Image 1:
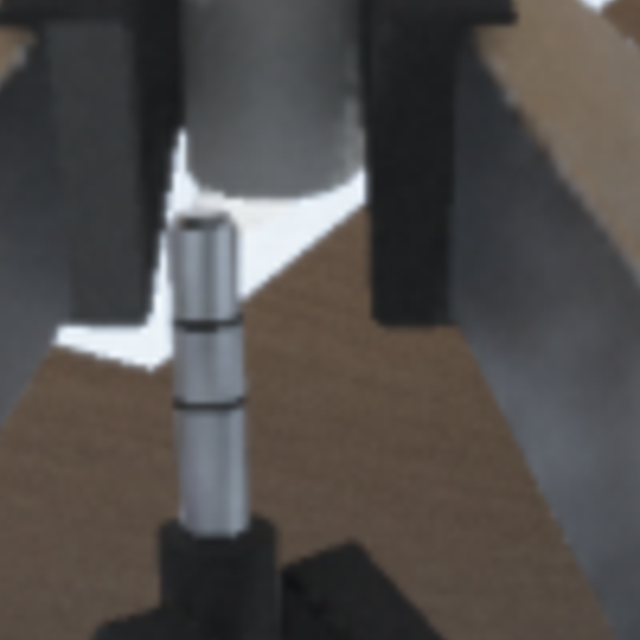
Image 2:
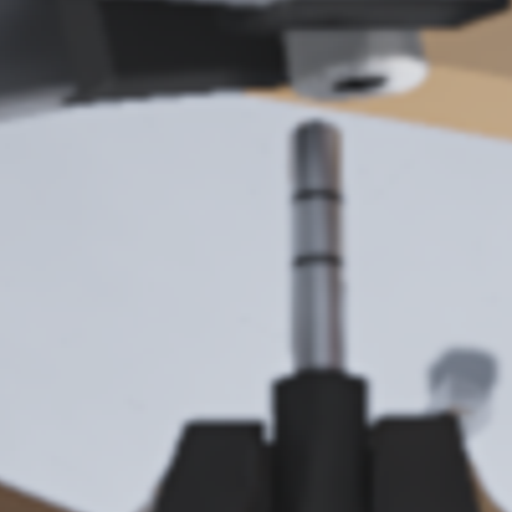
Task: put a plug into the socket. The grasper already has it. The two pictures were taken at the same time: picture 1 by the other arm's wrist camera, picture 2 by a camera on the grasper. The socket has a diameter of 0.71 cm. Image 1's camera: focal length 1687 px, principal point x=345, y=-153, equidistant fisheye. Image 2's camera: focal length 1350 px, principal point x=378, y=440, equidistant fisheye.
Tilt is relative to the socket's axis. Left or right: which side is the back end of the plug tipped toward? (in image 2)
Left
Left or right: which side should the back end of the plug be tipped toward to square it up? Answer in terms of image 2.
Right
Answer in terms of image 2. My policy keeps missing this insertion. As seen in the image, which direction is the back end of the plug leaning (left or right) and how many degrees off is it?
Left, 7 degrees
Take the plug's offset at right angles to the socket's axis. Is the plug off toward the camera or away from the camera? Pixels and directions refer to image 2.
away from the camera
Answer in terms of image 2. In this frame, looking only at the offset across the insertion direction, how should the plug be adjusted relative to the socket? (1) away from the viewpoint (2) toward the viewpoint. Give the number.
2
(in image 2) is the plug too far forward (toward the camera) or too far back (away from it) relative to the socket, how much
too far back, 2.9 mm
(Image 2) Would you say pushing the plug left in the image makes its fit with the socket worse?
Yes
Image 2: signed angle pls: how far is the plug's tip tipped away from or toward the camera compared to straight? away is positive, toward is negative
+10°
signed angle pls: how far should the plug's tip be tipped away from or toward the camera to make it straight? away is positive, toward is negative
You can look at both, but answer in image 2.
-10°
